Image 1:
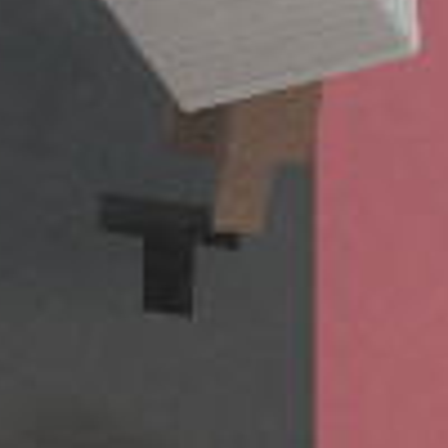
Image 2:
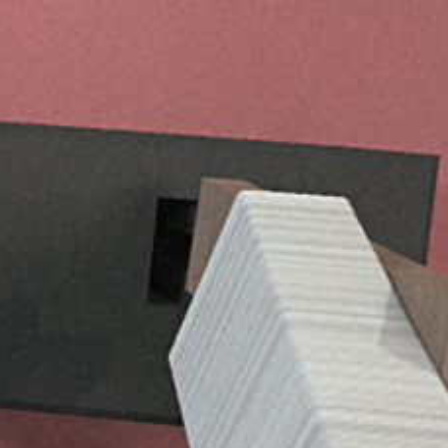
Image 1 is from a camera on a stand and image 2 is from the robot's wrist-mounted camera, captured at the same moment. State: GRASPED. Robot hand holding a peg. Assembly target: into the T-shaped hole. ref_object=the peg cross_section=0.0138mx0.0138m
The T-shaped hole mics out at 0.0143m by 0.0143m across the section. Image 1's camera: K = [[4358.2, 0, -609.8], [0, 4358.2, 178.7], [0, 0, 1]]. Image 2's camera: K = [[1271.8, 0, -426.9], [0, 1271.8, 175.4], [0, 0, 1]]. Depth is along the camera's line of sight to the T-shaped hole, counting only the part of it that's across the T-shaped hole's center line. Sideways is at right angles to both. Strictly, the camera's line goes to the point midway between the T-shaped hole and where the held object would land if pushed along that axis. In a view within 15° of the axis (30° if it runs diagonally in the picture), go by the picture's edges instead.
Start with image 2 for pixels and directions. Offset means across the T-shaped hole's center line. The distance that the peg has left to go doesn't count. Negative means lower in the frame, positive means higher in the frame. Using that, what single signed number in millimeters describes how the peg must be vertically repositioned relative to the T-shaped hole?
-3.8 mm
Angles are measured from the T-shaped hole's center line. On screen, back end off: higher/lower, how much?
Lower, 6°
